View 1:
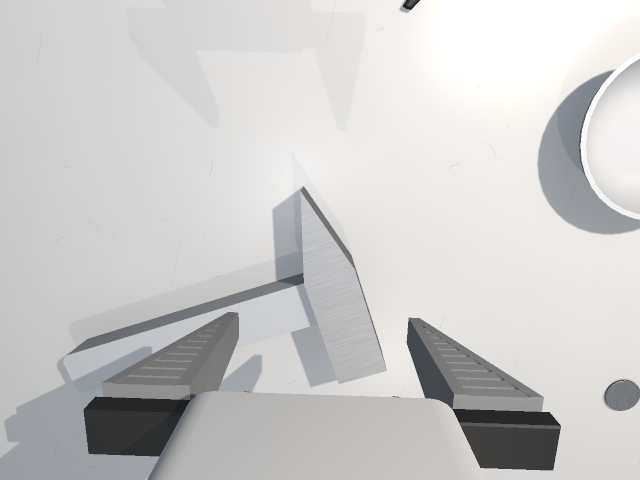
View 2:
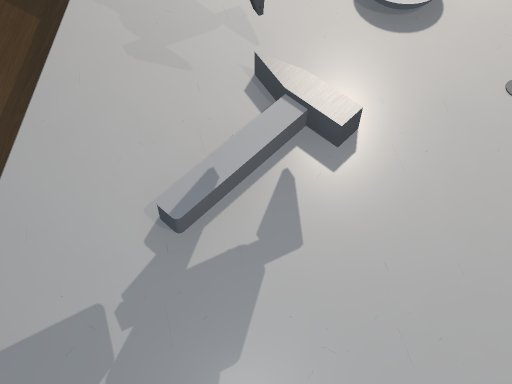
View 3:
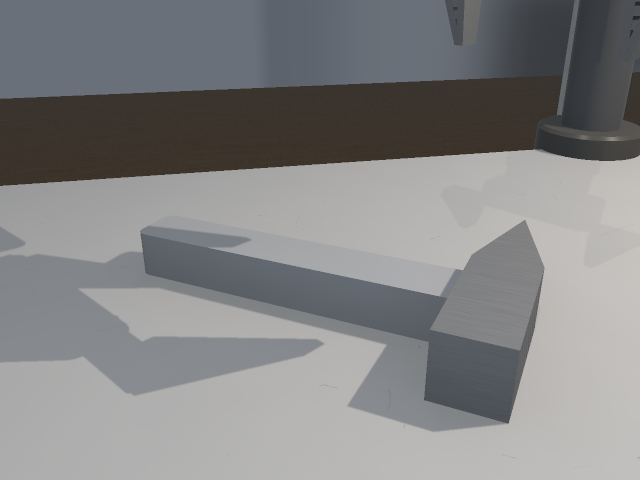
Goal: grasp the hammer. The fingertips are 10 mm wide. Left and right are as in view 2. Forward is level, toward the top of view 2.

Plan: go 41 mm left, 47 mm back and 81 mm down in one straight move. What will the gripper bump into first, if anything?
Nothing
